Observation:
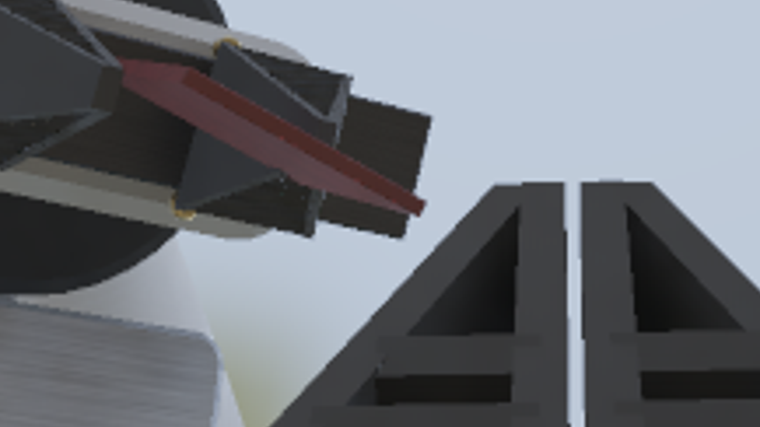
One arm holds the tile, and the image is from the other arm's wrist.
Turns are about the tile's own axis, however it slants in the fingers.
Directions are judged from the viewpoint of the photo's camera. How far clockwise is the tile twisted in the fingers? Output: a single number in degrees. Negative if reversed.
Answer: +14
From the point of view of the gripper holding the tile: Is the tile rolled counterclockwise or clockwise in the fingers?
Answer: counterclockwise
